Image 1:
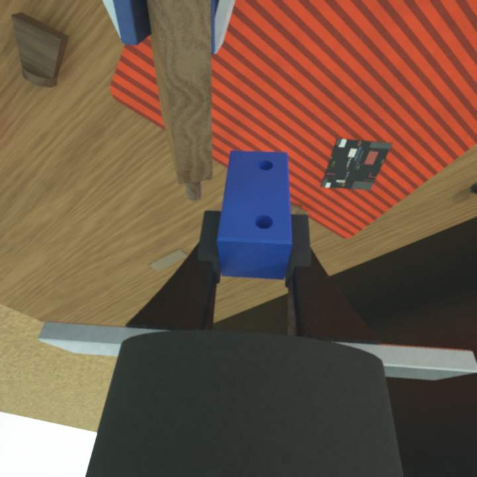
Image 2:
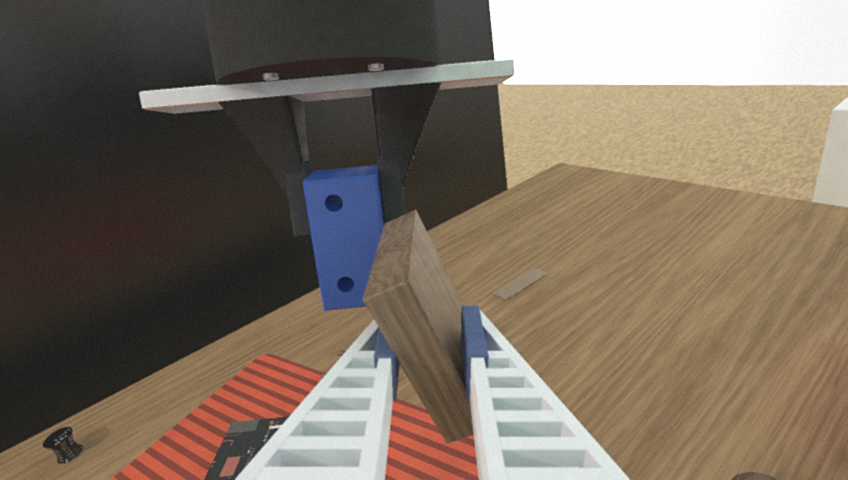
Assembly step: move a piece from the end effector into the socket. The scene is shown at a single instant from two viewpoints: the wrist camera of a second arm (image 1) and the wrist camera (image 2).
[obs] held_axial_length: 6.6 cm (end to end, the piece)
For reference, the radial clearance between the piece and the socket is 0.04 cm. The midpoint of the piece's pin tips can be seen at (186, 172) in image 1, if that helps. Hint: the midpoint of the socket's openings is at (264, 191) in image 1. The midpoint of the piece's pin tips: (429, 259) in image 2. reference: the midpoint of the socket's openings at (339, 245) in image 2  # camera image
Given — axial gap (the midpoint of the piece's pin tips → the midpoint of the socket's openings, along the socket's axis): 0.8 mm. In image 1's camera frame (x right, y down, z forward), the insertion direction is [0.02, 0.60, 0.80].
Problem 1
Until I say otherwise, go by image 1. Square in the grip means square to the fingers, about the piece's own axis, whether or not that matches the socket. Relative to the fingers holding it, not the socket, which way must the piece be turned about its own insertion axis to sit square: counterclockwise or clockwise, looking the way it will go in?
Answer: Clockwise
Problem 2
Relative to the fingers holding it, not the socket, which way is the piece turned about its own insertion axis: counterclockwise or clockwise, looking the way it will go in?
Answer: Counterclockwise
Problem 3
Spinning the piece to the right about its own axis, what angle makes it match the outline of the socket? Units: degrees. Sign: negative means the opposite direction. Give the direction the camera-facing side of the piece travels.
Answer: -20
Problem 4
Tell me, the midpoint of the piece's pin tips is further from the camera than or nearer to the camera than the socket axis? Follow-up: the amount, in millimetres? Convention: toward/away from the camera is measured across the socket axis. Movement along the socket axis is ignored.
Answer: 13.2 mm further
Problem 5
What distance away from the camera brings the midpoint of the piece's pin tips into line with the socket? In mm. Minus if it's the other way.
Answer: -13.2
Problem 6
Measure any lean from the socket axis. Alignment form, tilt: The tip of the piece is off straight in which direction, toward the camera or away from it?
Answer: The tip is off straight by 3° toward the camera.
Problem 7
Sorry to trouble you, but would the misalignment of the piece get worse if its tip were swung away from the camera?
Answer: No
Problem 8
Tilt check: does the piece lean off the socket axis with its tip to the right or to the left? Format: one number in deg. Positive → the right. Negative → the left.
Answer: -5
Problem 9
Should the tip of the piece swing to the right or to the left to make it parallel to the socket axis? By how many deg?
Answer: 5° right
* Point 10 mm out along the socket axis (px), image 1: (266, 170)
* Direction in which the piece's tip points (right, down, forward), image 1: [-0.06, 0.64, 0.77]
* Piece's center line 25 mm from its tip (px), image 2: (429, 289)
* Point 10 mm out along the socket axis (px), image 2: (336, 253)
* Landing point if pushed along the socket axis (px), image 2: (429, 258)
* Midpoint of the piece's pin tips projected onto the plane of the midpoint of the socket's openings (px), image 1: (187, 173)
